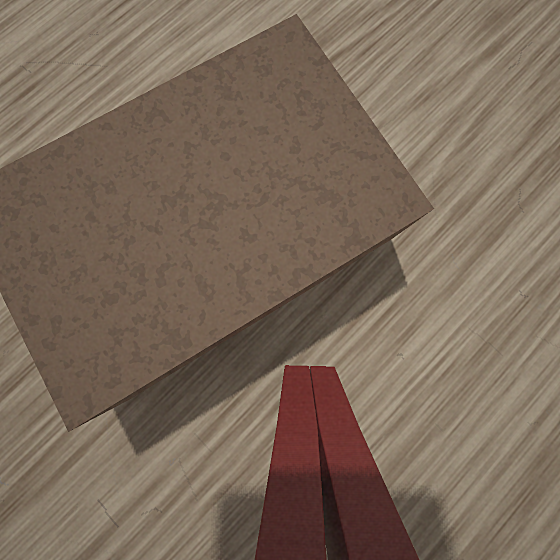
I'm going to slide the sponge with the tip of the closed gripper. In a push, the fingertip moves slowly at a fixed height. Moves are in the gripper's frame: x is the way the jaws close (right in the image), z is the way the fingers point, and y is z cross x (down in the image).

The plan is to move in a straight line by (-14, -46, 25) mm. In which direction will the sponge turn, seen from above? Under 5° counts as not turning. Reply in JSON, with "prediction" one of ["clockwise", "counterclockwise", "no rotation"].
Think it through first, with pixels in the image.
The push goes from (308, 387) to (268, 221).
In the image, it goes mostly up.
The center of mass is at (207, 220). Projected to the push's height, it's at (210, 224).
The push's line passes right of the center of mass.
Pushing up, right of the center of mass, turns it counterclockwise.
Answer: {"prediction": "counterclockwise"}
